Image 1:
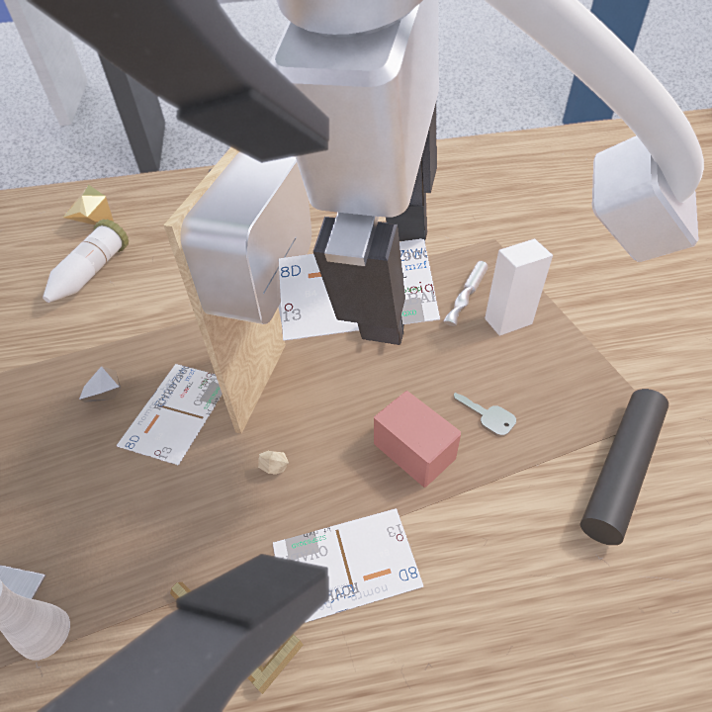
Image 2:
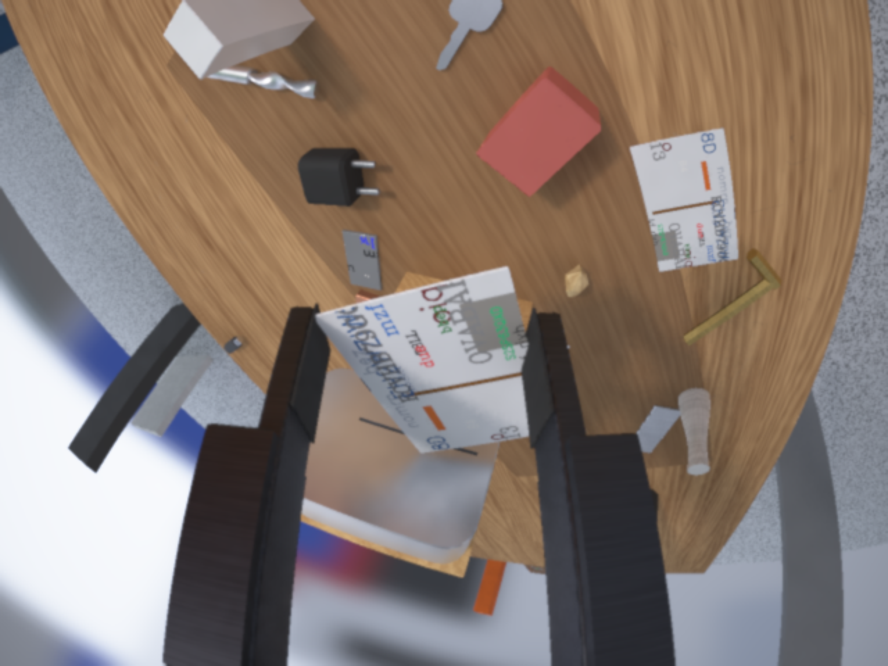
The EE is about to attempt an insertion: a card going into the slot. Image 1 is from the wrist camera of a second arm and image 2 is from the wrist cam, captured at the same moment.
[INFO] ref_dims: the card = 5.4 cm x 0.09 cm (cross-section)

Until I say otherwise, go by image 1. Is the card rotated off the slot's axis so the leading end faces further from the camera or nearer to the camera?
nearer

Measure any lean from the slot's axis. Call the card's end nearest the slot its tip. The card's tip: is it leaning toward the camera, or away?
toward

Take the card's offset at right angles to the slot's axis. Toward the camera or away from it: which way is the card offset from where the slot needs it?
Toward

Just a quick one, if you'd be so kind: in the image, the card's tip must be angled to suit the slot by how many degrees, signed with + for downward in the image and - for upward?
-17.2°

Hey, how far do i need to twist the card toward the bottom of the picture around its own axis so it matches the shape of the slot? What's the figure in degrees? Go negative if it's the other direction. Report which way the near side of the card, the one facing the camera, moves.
-17.0
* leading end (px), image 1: (280, 298)
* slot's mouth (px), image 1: (280, 264)
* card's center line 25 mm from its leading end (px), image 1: (324, 292)
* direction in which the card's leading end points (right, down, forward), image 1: [-0.99, 0.13, 0.03]
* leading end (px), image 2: (483, 443)
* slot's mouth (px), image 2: (417, 436)
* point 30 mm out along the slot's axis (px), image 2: (416, 401)
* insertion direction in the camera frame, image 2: [-0.05, 0.66, 0.75]
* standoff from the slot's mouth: 10.9 mm
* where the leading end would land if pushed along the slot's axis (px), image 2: (479, 454)
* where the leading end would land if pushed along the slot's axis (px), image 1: (262, 295)
